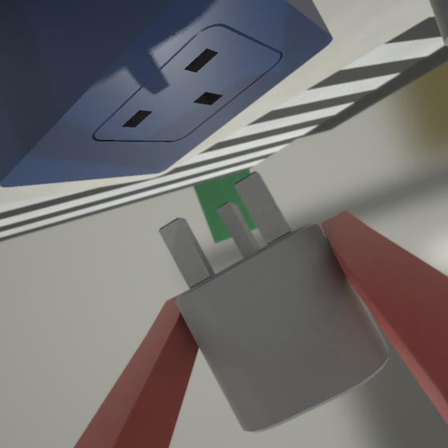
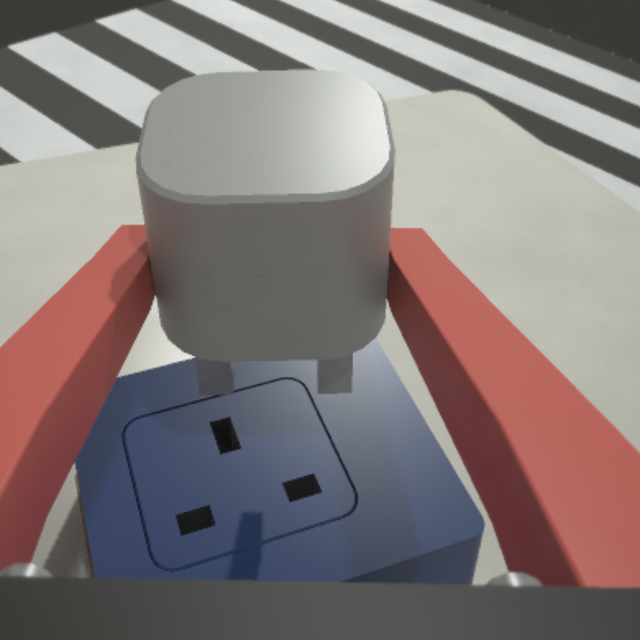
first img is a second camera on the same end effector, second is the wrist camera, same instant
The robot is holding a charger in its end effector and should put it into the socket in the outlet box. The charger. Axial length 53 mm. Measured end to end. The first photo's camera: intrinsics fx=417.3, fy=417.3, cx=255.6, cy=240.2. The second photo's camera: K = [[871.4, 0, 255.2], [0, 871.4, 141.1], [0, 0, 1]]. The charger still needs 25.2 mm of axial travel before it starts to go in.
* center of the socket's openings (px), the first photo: (191, 95)
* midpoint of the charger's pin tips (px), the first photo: (218, 203)
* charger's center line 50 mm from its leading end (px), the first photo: (310, 370)
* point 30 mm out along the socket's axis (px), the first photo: (248, 202)
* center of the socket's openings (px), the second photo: (235, 464)
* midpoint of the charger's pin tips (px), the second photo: (275, 348)
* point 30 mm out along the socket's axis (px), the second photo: (230, 363)
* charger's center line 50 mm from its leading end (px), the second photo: (265, 142)
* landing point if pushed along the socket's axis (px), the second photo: (276, 430)
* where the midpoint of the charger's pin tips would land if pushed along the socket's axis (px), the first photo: (175, 121)

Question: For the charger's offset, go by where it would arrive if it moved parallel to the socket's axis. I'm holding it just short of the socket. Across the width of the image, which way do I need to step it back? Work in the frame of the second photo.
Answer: To the left.

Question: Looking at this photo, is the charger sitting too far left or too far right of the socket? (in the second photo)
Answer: It's sitting too far right.

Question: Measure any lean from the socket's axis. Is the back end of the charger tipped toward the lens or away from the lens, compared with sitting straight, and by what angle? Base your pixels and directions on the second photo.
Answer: Toward the lens, 2°

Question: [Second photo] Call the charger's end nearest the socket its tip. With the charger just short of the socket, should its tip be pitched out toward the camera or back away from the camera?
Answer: Out toward the camera

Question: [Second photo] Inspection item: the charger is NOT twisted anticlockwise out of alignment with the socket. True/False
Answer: True

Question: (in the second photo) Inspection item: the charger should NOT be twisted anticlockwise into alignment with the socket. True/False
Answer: False

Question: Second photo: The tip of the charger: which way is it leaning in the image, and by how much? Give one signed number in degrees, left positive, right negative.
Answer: -2°

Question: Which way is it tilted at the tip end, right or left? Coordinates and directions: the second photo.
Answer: right

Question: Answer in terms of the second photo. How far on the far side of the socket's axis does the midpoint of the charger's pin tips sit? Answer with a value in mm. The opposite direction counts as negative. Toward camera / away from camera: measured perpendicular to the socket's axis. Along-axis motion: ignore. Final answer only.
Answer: 7.9

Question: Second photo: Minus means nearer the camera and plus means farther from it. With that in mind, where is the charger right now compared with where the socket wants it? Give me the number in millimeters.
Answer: +7.9 mm

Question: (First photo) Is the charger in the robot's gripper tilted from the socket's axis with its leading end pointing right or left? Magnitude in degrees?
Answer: left, 1 deg

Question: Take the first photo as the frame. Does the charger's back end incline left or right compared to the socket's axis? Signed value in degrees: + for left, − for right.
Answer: -1

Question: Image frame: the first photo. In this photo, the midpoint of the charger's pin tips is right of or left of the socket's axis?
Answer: left

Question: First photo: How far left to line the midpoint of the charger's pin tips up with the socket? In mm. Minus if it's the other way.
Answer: -6.8

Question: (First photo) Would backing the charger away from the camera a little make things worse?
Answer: Yes

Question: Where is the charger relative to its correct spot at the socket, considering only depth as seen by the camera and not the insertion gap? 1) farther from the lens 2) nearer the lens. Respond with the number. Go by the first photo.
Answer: 1
